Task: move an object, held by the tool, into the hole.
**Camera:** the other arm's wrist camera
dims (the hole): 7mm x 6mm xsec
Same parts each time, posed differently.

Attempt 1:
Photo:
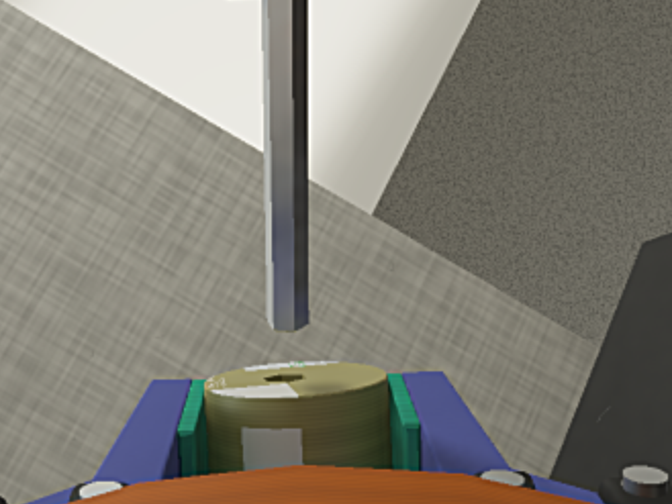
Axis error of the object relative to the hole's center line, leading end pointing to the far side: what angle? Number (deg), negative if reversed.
19
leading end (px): x=287, y=324
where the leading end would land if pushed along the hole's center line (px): x=291, y=382
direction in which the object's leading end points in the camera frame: [0.02, 0.94, 0.33]
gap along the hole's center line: 8.5 mm

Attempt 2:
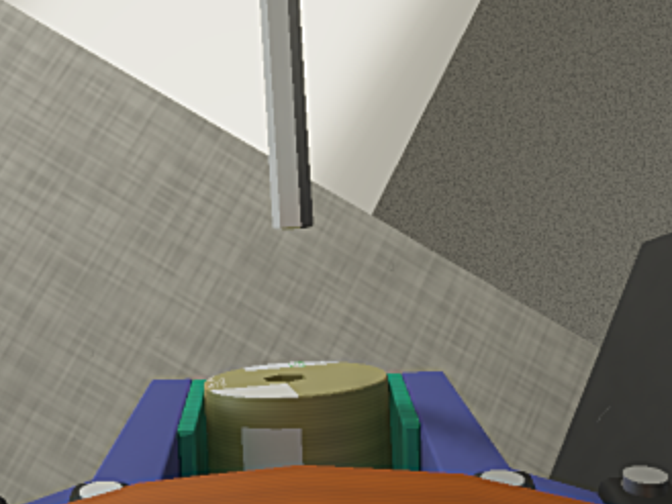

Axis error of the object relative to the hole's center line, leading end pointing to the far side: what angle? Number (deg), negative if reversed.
0
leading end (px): x=293, y=228
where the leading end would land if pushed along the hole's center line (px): x=301, y=374
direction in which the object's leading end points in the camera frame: [0.06, 1.00, 0.00]
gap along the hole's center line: 22.5 mm

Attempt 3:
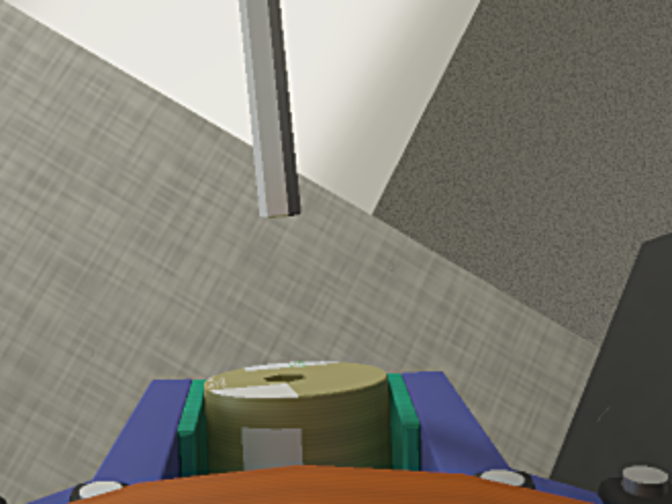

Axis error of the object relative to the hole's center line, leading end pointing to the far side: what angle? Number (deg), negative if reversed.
2
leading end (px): x=280, y=216
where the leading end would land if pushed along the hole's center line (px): x=290, y=379
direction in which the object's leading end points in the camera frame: [0.10, 0.99, 0.03]
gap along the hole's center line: 24.5 mm

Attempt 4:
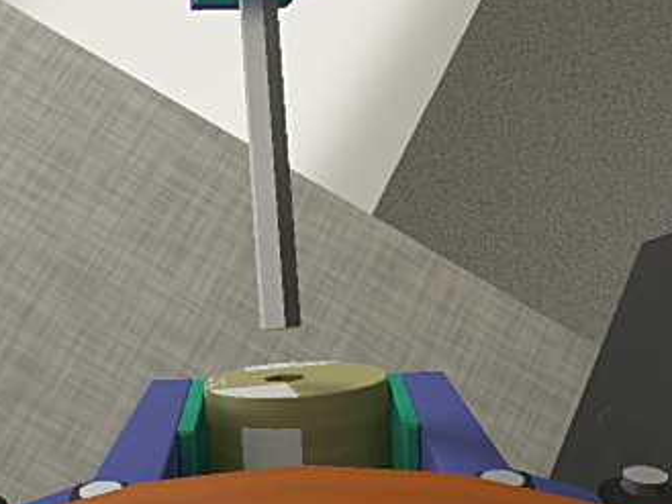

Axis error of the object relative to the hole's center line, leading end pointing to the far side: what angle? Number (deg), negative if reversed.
-6
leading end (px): x=281, y=329
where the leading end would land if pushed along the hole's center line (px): x=284, y=382
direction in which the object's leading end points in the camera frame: [0.07, 0.99, -0.11]
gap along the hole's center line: 7.8 mm
